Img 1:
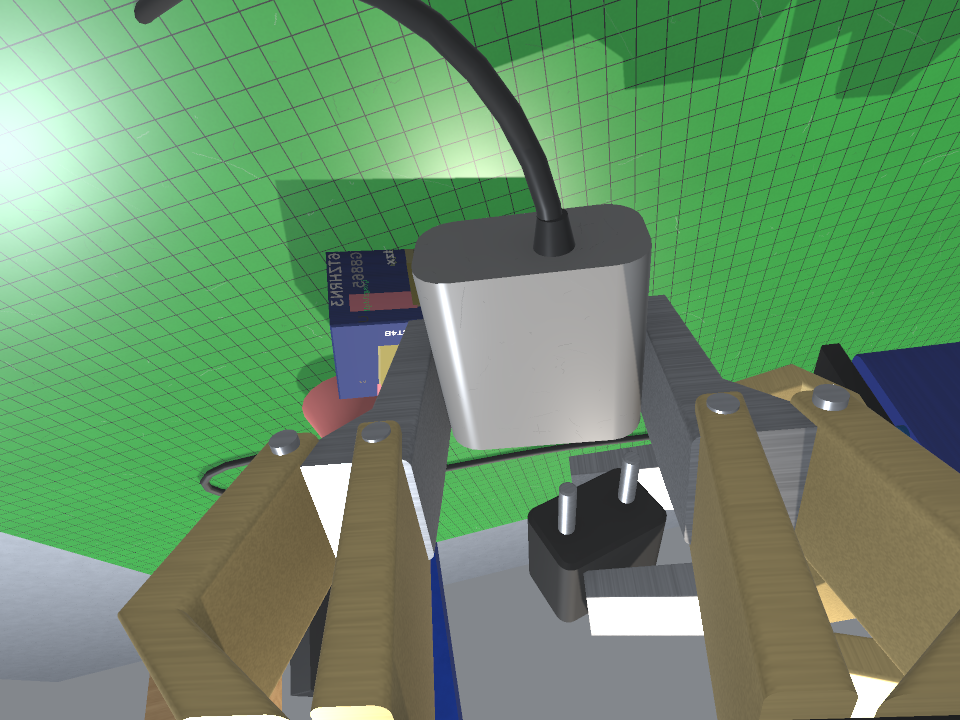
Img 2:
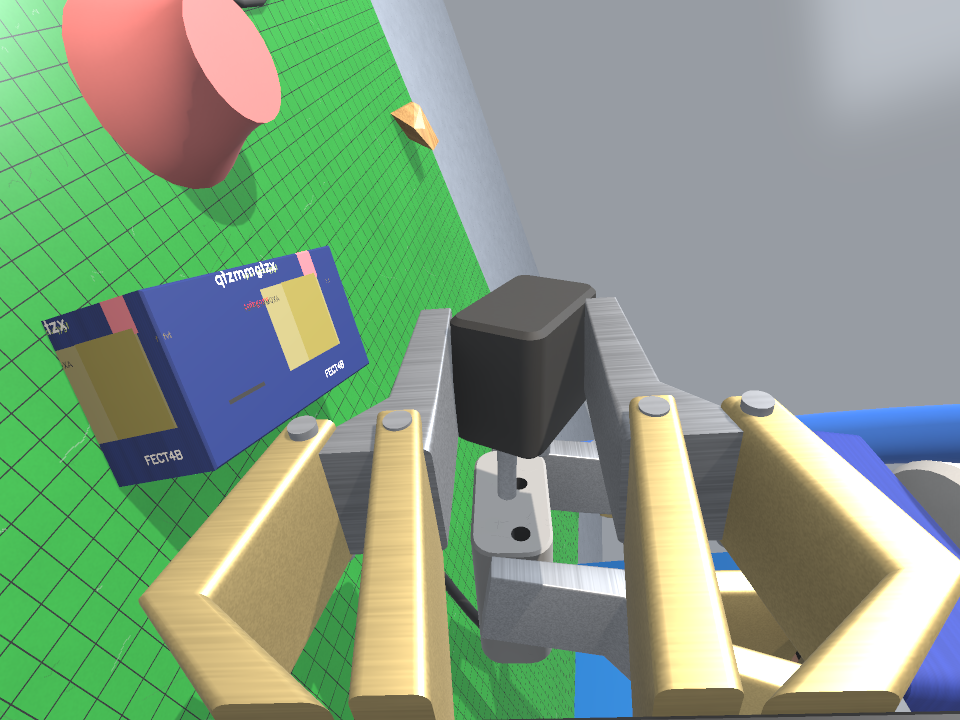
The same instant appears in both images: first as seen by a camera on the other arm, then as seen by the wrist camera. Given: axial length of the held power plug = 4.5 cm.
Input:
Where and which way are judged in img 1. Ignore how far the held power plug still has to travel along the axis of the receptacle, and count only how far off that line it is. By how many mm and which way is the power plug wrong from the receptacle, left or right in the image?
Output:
8.1 mm right

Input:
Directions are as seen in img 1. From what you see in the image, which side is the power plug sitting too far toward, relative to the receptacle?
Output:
The right

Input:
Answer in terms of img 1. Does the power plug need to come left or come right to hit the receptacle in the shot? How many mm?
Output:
Left, 8.1 mm

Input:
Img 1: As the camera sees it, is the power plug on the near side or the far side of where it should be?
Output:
the near side

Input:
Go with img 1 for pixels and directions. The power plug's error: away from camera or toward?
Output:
Toward the camera.

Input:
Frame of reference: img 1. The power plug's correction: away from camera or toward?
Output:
Away from the camera.

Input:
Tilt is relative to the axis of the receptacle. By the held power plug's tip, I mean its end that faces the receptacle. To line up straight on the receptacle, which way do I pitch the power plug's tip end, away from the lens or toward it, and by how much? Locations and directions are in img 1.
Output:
Toward the lens, 2.4°

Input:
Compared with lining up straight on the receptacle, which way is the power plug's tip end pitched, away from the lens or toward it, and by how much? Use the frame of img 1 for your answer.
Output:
Away from the lens, 2.4°

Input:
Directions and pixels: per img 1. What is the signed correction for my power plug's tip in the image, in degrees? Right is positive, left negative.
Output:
-3.6°

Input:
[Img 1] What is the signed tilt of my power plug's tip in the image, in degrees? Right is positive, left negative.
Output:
3.6°
